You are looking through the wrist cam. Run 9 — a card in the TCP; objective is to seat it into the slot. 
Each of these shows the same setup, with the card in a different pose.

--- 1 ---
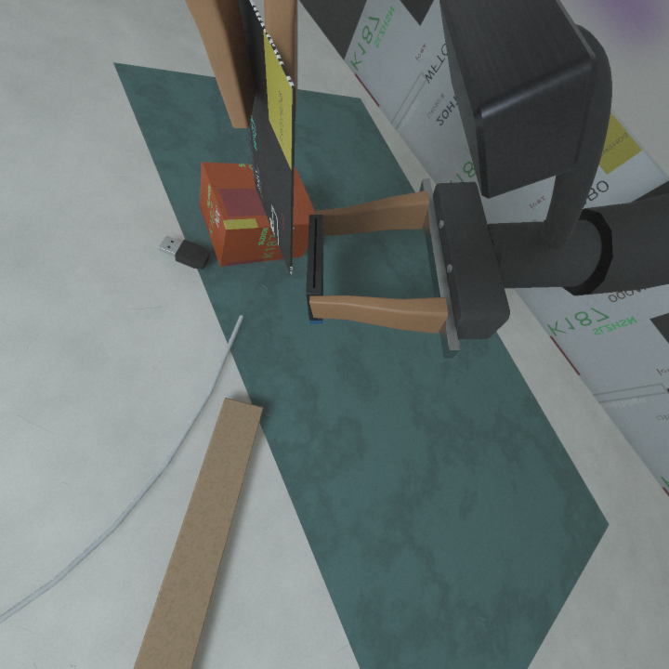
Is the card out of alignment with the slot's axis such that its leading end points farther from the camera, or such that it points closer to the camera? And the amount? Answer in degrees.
8° farther
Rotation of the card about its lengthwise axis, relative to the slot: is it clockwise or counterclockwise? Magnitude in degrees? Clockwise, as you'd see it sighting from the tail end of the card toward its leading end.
23° counterclockwise
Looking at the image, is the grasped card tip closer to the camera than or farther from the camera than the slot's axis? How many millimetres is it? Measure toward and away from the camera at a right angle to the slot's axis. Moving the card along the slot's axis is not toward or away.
10 mm closer
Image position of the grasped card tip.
(272, 229)
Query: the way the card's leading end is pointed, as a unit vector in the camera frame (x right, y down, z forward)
[-0.14, 0.30, 0.94]

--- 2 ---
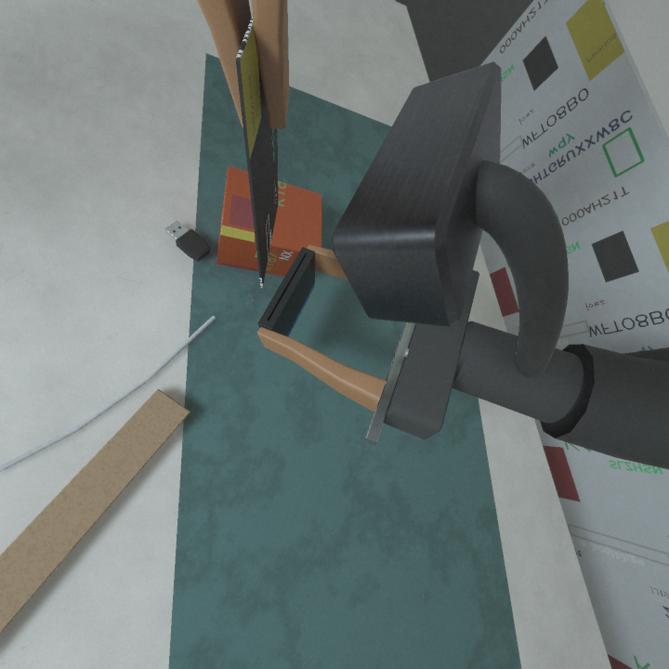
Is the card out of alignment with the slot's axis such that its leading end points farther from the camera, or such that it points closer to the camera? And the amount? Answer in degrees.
1° farther
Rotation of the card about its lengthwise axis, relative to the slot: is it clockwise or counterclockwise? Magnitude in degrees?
19° counterclockwise
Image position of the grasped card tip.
(270, 242)
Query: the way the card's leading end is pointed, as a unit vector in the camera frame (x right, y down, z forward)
[-0.16, 0.42, 0.90]

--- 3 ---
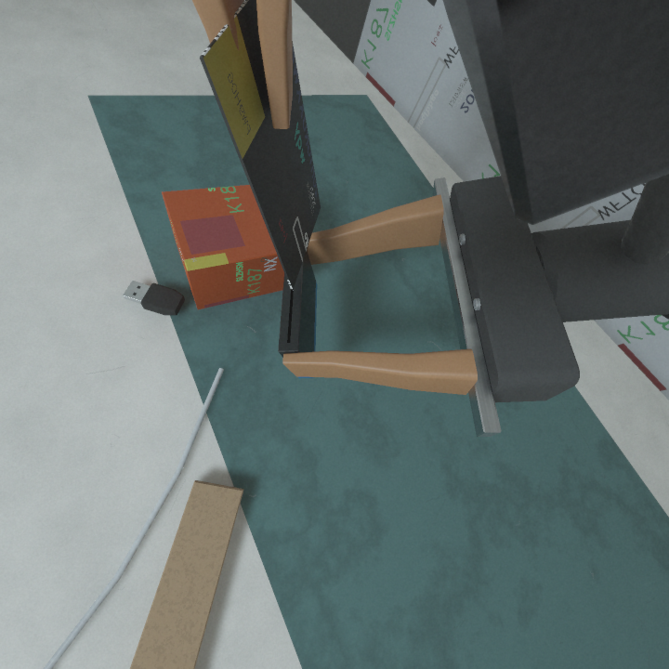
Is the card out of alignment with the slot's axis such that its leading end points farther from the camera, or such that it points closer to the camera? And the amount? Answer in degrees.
1° closer
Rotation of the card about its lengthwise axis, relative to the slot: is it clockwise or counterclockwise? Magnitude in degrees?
13° clockwise
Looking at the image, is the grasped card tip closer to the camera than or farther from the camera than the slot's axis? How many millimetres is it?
20 mm farther
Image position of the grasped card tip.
(307, 245)
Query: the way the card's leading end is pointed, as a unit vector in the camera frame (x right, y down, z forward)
[0.10, 0.44, 0.89]

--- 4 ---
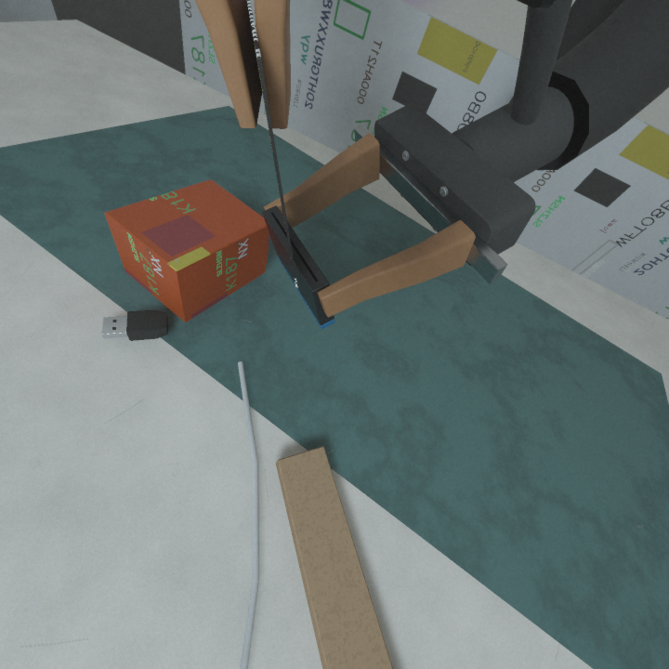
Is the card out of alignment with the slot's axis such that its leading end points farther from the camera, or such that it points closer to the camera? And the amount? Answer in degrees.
2° farther
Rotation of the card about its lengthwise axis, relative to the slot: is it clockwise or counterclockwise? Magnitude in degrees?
18° clockwise
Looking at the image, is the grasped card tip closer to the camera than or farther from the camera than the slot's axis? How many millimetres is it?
2 mm closer
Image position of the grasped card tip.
(289, 244)
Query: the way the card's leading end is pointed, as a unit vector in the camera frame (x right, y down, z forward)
[-0.02, 0.42, 0.91]

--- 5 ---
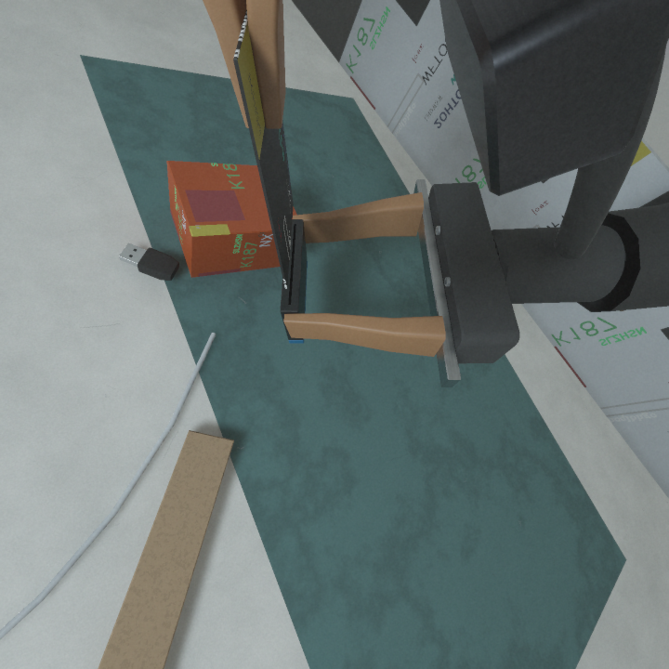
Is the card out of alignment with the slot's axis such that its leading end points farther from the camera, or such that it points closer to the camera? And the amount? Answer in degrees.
0°
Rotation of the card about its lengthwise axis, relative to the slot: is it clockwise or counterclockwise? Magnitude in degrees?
0°
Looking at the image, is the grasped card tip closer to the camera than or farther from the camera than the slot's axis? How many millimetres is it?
0 mm
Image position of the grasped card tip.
(289, 244)
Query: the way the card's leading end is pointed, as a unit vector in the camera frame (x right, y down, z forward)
[-0.02, 0.42, 0.91]

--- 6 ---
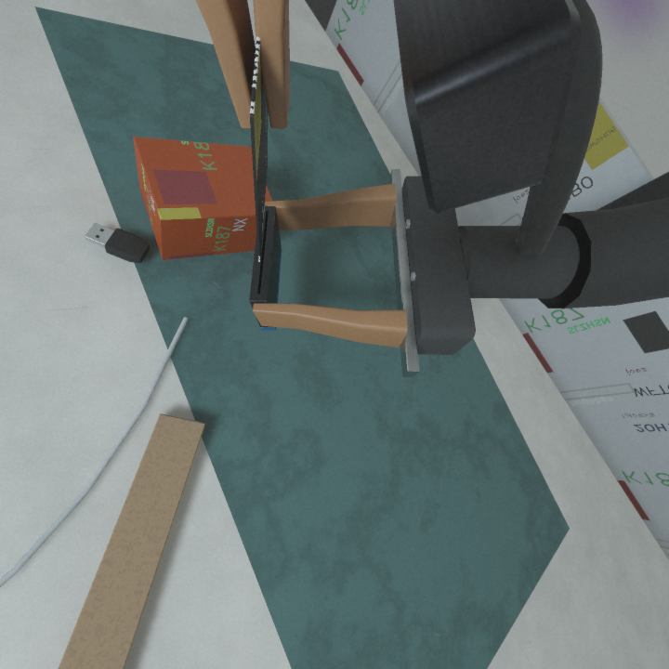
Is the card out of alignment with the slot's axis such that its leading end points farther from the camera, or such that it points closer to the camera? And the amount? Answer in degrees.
13° farther
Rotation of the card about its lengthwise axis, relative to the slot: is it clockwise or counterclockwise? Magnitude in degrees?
0°
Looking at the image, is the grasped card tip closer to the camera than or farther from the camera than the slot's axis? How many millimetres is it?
11 mm farther
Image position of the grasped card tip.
(263, 213)
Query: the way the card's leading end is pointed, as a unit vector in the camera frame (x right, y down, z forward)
[-0.22, 0.16, 0.96]

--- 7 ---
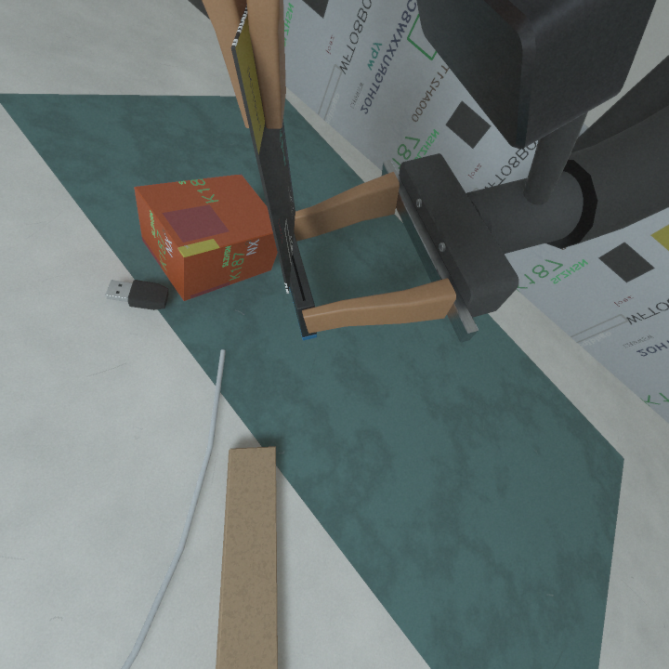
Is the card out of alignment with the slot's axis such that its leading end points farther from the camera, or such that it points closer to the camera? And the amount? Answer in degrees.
3° closer
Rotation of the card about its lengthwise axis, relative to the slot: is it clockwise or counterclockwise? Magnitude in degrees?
15° clockwise
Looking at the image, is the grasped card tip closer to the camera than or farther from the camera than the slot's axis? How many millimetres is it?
7 mm closer
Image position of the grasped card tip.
(291, 249)
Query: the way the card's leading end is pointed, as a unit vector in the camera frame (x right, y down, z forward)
[0.00, 0.47, 0.88]

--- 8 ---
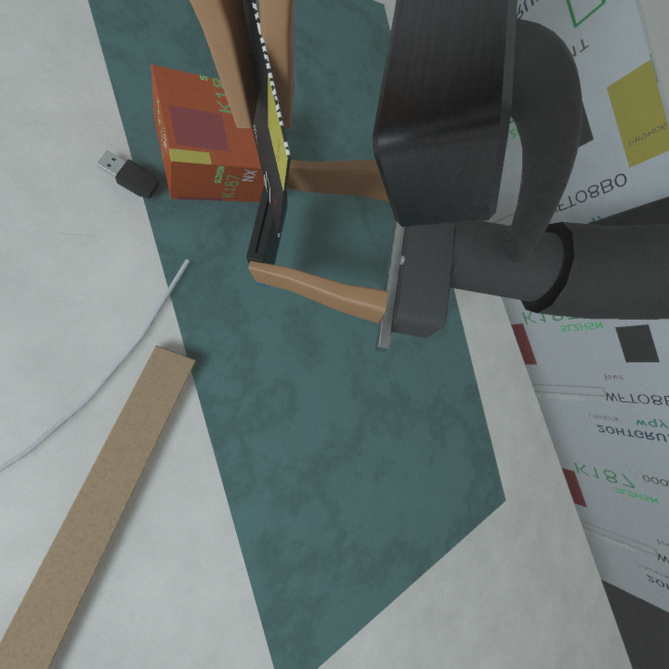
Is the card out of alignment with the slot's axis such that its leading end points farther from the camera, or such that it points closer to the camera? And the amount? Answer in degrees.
17° farther
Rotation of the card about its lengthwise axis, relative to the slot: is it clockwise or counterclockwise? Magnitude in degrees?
25° counterclockwise
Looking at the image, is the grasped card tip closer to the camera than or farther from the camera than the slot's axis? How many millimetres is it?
3 mm farther
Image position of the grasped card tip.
(265, 184)
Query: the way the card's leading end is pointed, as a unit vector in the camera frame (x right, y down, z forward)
[-0.21, -0.08, 0.97]
